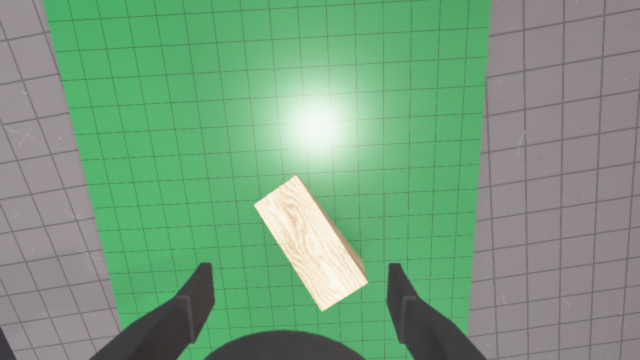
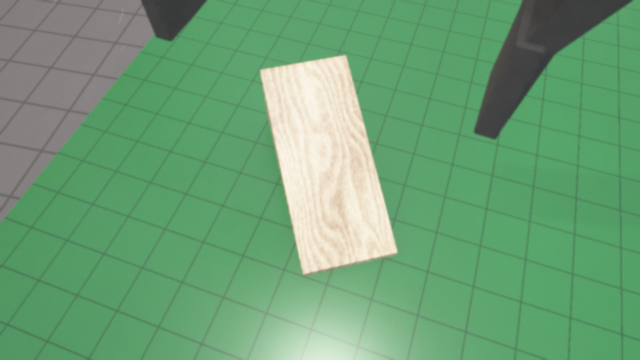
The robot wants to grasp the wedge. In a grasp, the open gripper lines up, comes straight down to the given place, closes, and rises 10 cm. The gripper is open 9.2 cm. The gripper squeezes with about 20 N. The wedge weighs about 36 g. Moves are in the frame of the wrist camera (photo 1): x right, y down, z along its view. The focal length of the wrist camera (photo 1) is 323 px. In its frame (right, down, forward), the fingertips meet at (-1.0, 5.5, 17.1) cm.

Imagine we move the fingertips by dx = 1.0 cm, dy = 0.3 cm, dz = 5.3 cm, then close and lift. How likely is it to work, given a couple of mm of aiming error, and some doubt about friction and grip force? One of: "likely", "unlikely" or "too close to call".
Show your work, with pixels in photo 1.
Open fingertips: (252, 263) and (385, 263)
Their height above the table: 2.9 cm
Way in: clear.
The fingers overlap it by 0.2 cm from their tips.
They only catch its edge, so the first finger pushes it aside.
Answer: unlikely

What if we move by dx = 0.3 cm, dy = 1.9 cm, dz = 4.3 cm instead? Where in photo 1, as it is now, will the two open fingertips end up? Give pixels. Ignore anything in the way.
(239, 290) and (378, 291)

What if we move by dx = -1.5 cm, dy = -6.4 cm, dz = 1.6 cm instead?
(196, 163) and (355, 163)

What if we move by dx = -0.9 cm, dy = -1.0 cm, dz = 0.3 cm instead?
(199, 263) and (369, 263)

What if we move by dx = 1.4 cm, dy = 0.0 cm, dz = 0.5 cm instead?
(243, 280) and (411, 280)

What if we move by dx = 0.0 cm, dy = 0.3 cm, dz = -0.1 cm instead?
(213, 289) and (387, 289)

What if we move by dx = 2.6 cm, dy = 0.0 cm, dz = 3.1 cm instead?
(271, 267) and (419, 267)

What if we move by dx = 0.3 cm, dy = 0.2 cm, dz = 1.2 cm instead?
(225, 279) and (387, 279)

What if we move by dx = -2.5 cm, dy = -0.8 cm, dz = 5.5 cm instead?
(204, 246) and (335, 246)
